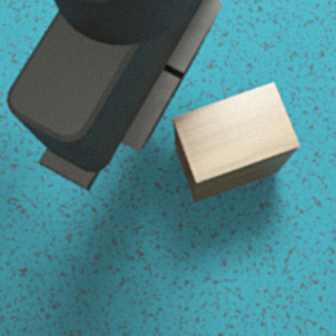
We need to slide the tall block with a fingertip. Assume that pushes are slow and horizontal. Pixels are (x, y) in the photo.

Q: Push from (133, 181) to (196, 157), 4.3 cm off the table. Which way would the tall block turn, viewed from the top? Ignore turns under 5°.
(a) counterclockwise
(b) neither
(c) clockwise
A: b

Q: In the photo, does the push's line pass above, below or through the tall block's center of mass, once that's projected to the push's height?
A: Through it

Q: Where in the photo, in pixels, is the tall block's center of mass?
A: (230, 148)
